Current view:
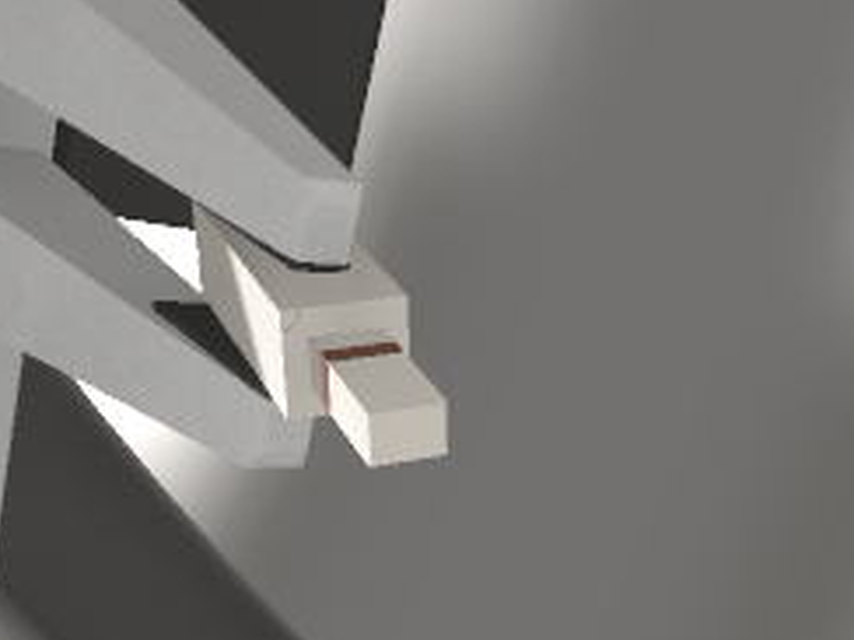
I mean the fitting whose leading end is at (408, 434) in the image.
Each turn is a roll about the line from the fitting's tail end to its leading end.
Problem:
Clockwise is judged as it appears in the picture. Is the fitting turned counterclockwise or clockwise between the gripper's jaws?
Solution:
counterclockwise
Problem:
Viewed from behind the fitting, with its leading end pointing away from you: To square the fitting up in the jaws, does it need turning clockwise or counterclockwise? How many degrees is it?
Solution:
15° counterclockwise
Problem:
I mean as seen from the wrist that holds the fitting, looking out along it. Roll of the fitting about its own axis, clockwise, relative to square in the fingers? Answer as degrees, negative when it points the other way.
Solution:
15
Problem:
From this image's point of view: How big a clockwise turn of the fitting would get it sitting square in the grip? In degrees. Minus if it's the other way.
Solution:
15
